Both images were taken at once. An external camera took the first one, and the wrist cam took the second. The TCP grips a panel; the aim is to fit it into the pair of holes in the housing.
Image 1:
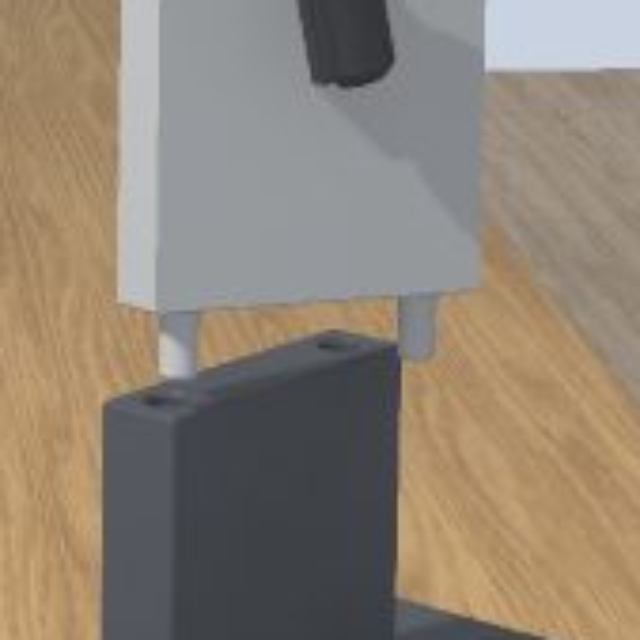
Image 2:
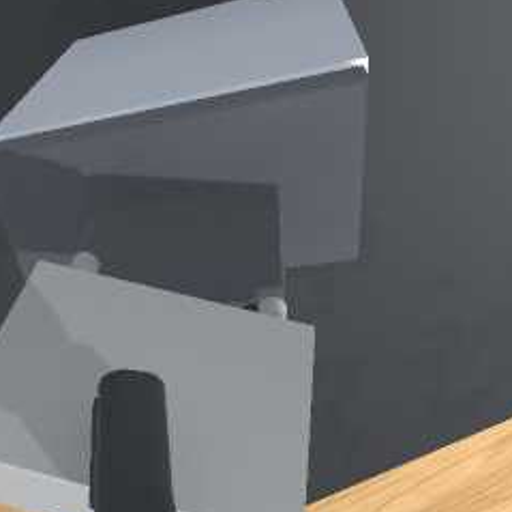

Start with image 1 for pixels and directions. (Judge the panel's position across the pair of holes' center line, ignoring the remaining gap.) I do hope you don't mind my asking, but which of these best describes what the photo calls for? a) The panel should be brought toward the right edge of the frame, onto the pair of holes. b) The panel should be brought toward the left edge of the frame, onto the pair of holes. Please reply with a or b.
b
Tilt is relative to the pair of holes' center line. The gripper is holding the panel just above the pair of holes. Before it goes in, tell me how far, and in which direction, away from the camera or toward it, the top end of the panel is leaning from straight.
6.4 degrees, away from the camera
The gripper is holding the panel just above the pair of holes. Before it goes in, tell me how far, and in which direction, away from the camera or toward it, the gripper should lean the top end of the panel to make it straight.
6.4 degrees, toward the camera
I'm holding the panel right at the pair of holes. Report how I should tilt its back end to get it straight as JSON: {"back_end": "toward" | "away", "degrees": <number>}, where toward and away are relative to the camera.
{"back_end": "toward", "degrees": 6.4}
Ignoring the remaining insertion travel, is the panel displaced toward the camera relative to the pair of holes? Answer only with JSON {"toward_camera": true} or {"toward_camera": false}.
{"toward_camera": true}
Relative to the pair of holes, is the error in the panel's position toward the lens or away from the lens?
Toward the lens
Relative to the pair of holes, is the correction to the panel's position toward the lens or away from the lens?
Away from the lens
